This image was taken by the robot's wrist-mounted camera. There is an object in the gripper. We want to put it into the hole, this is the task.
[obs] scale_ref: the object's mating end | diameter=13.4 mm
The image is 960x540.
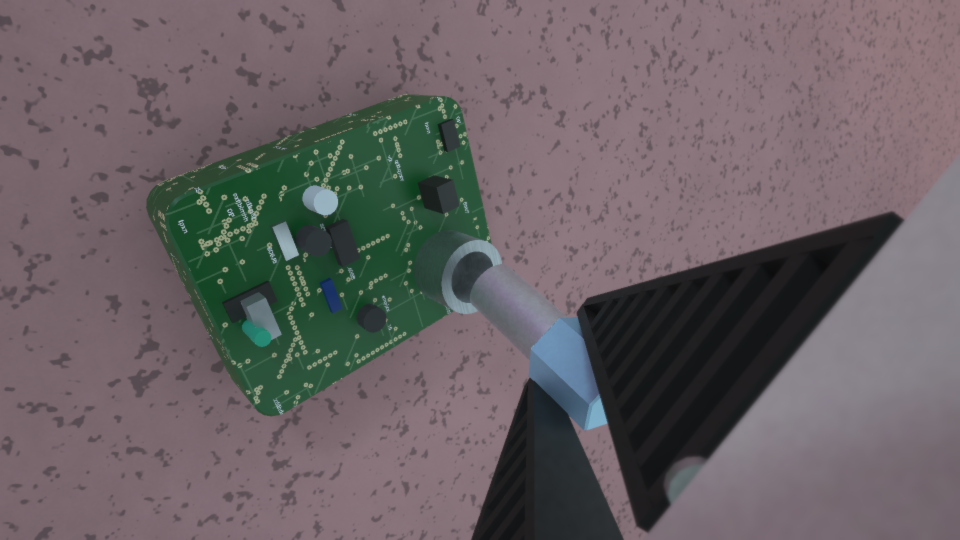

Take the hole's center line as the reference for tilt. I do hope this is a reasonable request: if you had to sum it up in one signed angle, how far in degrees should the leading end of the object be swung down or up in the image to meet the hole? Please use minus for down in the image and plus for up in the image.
-16°

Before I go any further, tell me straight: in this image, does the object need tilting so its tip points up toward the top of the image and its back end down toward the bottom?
No

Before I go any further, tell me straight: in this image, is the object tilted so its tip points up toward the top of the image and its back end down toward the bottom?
Yes

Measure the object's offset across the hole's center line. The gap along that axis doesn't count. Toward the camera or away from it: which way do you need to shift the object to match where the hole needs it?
Away

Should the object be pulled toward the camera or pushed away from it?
pushed

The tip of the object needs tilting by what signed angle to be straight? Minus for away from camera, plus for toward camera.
-11°
